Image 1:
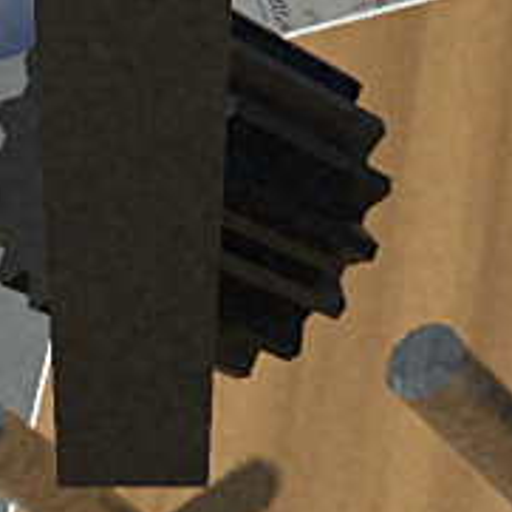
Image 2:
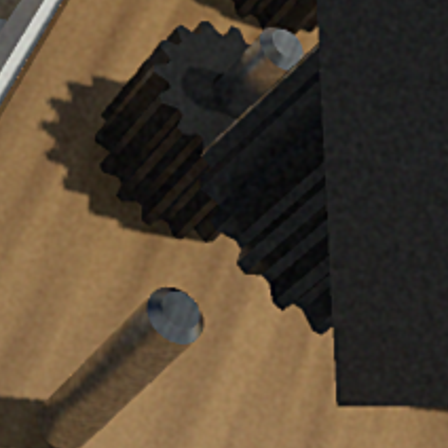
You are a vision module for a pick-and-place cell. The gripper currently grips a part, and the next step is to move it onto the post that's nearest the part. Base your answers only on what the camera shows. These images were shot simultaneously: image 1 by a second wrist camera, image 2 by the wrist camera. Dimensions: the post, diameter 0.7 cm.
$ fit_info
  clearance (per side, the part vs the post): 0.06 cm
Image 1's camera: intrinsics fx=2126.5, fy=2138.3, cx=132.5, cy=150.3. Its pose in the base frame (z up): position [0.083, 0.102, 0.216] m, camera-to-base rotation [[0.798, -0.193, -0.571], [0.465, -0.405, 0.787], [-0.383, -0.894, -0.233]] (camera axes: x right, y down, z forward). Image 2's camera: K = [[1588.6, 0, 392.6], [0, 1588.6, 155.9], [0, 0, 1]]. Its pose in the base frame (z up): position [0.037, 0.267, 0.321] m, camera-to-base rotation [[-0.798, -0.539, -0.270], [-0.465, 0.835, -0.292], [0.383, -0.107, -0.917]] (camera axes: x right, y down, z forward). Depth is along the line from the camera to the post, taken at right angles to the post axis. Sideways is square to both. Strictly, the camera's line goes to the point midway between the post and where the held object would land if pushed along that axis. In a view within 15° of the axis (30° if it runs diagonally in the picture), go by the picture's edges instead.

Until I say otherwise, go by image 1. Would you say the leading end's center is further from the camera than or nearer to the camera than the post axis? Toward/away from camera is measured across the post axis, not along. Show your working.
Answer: Image 1: leading end at (257, 215), post at (416, 353)
Image 2: leading end at (298, 234), post at (181, 310)
Let g be the gap along the axis, d the offset away from image 1's camera, and s the offset downward in image 1
s ≈ 1.0 mm
In image 1 it looks 15.7 mm out along the axis: 0.68 g + 0.73 d = 15.7
In image 2 it looks 13.5 mm out along the axis: 0.67 g - 0.33 d + 0.66 s = 13.5
Solving: g = 20.4 mm, d = 2.5 mm
Answer: further

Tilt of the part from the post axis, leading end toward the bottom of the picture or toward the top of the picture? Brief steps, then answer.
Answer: Leading end at (257, 215)
10 mm back along its center line: (167, 172)
If it were straight, that would be at (183, 143)
The difference has a component of 32.2 px toward the bottom of the picture
At about 13.76 px/mm, that's 32.2 / 13.76 = 2.3 mm
Its tail end leans asin(2.3 / 10) = 13° that way, so its leading end points toward the top of the picture
Answer: up
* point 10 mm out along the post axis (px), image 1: (353, 291)
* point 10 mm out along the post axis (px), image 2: (228, 264)
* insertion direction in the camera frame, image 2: [-0.57, 0.53, 0.62]
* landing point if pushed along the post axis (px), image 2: (197, 329)
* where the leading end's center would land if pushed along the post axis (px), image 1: (390, 346)
